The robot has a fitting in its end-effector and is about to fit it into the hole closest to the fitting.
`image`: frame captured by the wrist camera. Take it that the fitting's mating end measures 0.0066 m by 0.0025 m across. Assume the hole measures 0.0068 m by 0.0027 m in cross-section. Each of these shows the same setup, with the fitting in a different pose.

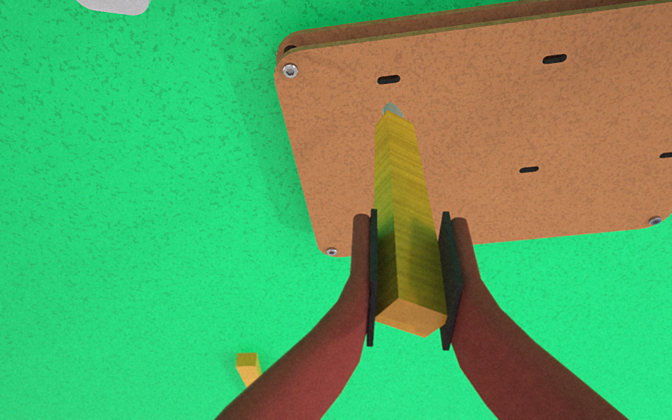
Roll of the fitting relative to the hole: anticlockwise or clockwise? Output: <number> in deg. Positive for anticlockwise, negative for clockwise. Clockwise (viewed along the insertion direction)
-37.0

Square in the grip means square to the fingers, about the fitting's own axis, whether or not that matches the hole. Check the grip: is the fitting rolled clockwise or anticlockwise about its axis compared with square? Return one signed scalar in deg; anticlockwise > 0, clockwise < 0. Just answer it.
-30.2

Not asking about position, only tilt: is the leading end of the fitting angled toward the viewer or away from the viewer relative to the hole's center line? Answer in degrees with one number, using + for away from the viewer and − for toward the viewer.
+2.9

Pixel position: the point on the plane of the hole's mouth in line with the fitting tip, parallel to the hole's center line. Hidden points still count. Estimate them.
(389, 85)

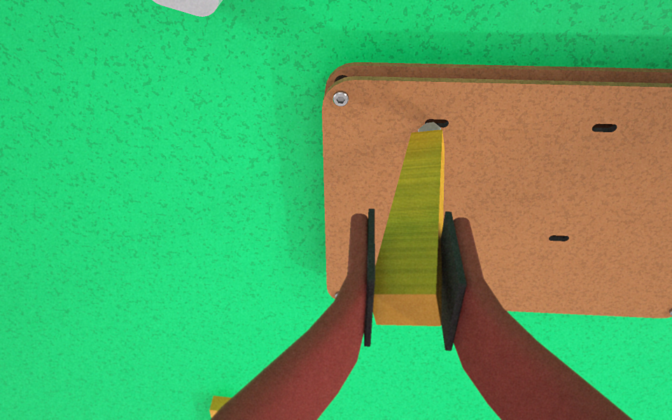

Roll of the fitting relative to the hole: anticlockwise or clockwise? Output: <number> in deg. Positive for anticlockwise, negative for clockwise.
+13.7

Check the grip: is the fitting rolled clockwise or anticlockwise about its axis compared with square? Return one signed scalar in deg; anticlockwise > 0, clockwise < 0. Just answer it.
+13.6

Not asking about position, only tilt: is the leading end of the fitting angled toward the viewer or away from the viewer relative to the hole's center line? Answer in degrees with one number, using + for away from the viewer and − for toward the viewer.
+3.9

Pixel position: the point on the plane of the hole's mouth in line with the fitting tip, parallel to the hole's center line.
(430, 122)

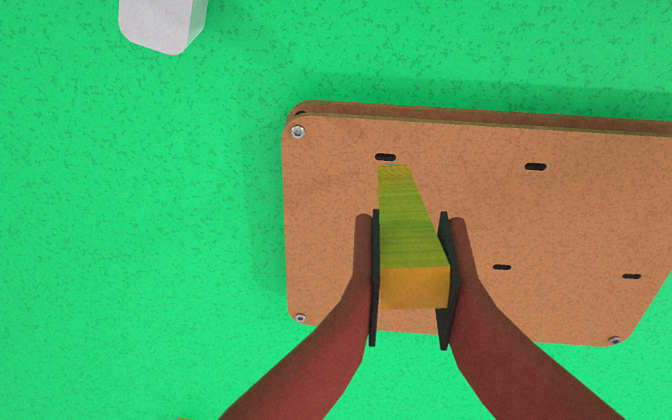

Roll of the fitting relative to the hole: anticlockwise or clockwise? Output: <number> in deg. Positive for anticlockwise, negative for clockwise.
+6.6

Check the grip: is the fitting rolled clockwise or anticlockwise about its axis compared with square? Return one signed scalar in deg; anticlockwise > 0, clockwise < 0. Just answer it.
+4.7

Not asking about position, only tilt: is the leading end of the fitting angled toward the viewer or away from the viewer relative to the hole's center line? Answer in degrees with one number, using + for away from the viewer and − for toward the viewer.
+13.4

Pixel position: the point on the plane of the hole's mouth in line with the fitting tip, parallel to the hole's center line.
(390, 154)

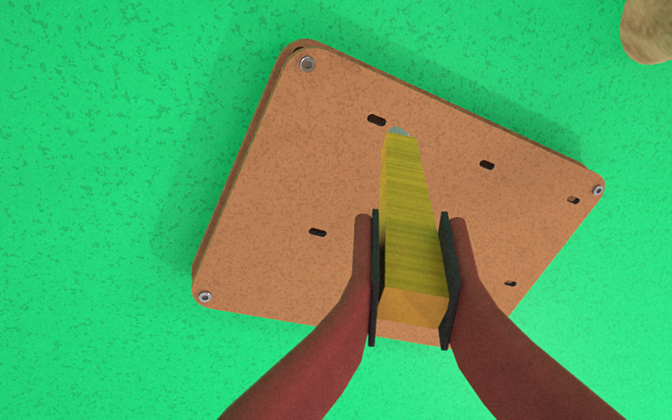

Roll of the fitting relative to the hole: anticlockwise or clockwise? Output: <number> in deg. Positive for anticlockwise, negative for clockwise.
+16.4

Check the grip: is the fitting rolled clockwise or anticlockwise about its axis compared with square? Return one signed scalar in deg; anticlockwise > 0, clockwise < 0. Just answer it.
-10.9

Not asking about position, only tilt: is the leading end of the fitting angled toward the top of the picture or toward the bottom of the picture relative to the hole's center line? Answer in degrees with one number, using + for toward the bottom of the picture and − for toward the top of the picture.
-4.4

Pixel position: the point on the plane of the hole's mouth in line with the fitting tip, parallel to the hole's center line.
(384, 115)
